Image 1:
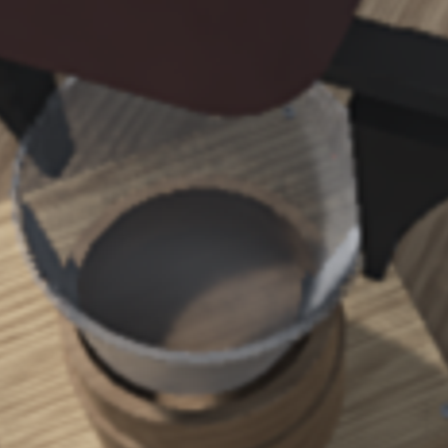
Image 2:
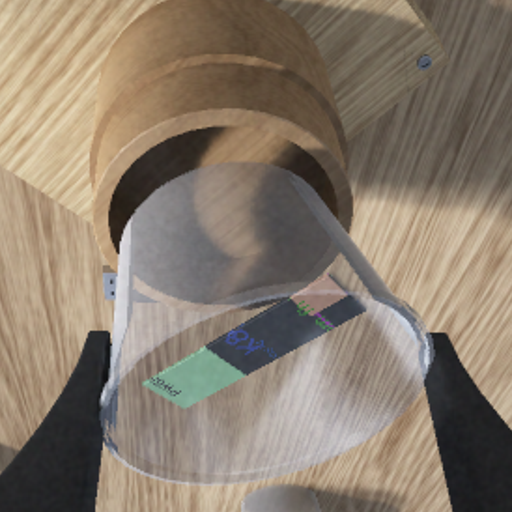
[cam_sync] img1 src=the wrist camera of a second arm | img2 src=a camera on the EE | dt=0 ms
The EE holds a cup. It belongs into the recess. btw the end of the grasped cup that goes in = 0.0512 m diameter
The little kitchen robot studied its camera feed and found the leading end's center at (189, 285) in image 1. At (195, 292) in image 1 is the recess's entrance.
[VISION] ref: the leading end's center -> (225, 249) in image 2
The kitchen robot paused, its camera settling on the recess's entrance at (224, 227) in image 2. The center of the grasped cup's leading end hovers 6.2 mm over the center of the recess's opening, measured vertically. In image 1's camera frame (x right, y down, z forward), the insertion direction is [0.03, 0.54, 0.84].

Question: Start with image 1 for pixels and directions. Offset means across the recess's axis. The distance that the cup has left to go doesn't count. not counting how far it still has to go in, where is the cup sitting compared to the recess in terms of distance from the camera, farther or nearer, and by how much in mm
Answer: nearer, 1 mm
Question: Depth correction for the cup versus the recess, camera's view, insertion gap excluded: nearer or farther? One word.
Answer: farther
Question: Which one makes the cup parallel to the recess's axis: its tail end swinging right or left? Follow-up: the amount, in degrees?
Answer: left, 6.0°
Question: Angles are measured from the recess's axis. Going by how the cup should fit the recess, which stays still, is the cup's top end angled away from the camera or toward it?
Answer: The top end is angled 6.4 degrees toward the camera.
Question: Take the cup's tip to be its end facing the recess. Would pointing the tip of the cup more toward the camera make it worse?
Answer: No
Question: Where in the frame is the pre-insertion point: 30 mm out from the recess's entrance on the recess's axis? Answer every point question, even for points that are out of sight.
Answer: (180, 223)
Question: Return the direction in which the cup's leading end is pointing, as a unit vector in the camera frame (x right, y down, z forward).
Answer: [-0.09, 0.47, 0.88]
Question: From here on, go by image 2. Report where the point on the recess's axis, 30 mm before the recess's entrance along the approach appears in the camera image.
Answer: (231, 318)
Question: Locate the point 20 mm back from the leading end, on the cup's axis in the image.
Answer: (243, 310)
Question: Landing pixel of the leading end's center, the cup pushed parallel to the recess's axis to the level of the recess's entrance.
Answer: (223, 232)
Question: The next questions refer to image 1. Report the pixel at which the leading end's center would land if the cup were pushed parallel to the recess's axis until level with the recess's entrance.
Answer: (192, 298)
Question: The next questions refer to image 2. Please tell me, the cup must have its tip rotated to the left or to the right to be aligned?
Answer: To the right.
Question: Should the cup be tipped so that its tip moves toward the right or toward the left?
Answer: Its tip should move toward the right.
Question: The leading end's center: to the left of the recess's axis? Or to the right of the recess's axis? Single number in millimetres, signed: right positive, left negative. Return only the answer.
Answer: 0
